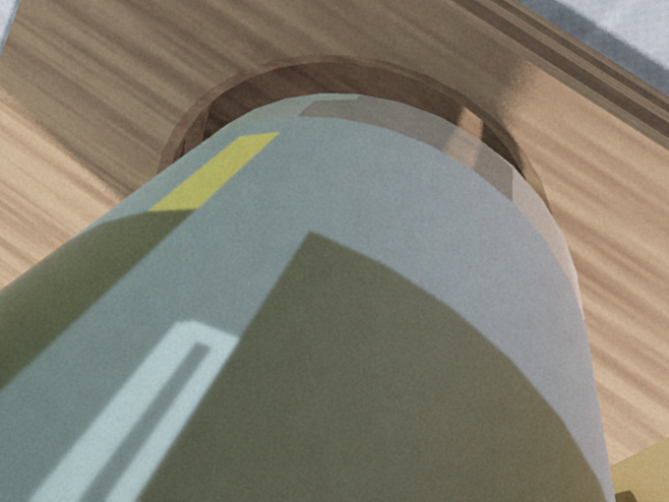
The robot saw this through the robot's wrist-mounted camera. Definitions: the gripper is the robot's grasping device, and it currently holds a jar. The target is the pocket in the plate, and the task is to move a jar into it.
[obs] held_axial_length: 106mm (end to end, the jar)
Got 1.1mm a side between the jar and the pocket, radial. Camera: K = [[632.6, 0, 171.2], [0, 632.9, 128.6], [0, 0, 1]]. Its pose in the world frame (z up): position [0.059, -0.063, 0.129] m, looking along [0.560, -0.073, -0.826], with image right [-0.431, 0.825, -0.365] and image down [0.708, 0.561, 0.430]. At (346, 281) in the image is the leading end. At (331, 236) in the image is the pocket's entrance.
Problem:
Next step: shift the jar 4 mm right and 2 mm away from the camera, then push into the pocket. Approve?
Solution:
Not yet. That move goes the wrong way. Tilt the jar's tail end 6.6 degrees right and 7.3 degrees away from the camera, pivoting on its leading end. Move the jar 4 mm left and 2 mm away from the camera. Then slide it straight in.
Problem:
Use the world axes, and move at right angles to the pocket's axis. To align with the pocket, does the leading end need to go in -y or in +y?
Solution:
-y
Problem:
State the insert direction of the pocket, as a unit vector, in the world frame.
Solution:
[0.00, 0.00, -1.00]
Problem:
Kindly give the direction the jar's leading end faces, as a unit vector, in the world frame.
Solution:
[0.07, 0.16, -0.99]
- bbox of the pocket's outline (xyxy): [165, 67, 538, 374]
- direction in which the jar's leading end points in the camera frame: [0.46, -0.29, 0.84]
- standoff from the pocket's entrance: 13 mm
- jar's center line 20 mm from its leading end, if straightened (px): (325, 378)
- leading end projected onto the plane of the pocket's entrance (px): (356, 234)
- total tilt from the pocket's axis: 9.8 degrees
